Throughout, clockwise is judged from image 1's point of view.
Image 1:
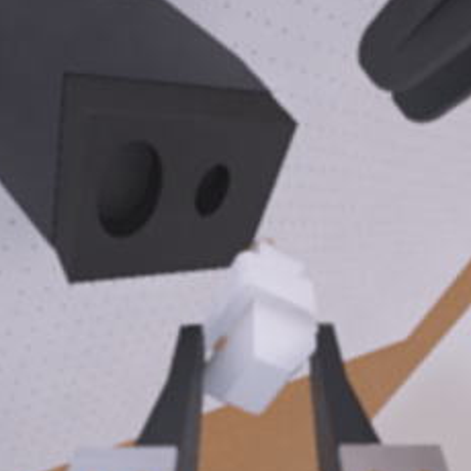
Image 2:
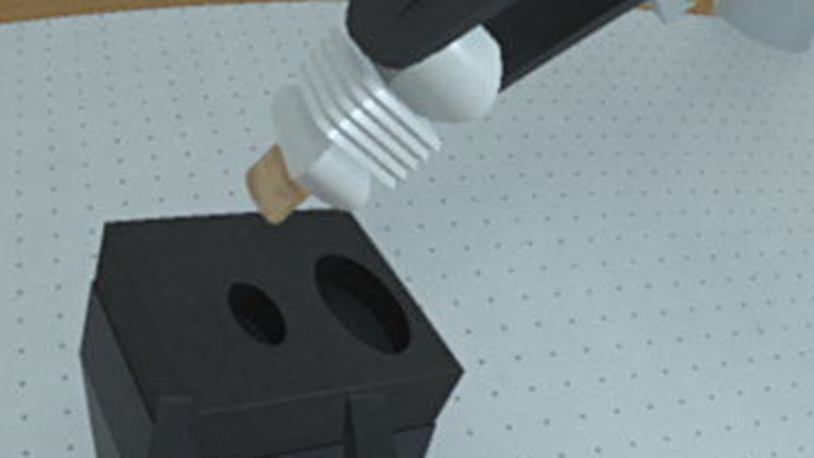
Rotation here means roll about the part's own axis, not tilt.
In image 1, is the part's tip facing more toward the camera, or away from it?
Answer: Away
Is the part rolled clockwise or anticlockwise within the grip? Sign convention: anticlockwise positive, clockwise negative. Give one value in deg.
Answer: -30.4
